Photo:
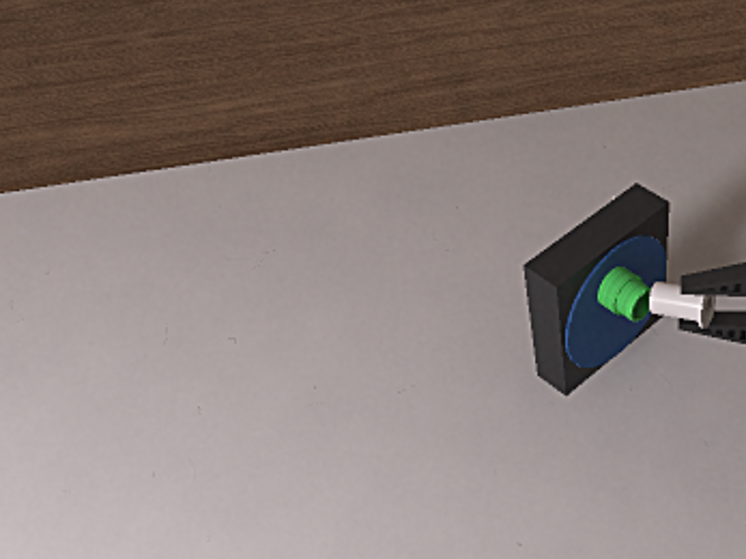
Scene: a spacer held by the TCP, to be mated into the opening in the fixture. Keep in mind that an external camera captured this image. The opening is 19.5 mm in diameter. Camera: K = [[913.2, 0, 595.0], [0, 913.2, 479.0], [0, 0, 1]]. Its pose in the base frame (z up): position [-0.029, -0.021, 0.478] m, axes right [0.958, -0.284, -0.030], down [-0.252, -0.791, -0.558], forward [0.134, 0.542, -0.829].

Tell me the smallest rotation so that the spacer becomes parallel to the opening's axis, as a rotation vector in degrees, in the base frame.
[8, 5, -20]
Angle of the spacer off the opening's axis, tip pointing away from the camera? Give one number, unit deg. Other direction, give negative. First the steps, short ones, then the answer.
If it were straight, the spacer would be seen about 63° from end-on
It's seen about 69° from end-on
Its rear end leans 69 - 63 = 6° farther from the camera, so its tip points closer to the camera
Answer: -6
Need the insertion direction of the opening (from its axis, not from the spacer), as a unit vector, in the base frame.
[-0.50, 0.87, 0.00]
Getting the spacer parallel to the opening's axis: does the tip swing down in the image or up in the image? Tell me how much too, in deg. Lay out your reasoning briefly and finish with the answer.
Tip at (655, 297)
30 mm back along its center line: (702, 305)
If it were straight, that would be at (693, 321)
The difference has a component of 18.9 px up in the image
At about 1.73 px/mm, that's 18.9 / 1.73 = 10.9 mm
Its rear end leans asin(10.9 / 30) = 21° that way, so its tip points down in the image
Answer: 21° up
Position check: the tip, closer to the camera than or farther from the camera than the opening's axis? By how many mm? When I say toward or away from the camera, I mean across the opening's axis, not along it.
Hard to tell from this view: probably between 18.0 mm closer and 6.0 mm closer. I'd look again from closer, or from another side.
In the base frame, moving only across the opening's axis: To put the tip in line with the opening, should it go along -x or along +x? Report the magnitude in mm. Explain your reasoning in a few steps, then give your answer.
Move down in the image ≈ 8.0 mm, along [-0.69, -0.40, -0.60]
Move farther from the camera ≈ 7.8 mm, along [0.52, 0.30, -0.80]
x: 8.0 × -0.69 + 7.8 × 0.52 = -1.5 mm
Answer: 1.5 mm -x
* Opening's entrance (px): (643, 305)
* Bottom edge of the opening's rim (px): (634, 319)
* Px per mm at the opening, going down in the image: 1.7
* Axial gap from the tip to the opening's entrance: 8.1 mm
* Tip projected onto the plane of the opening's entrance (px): (645, 291)
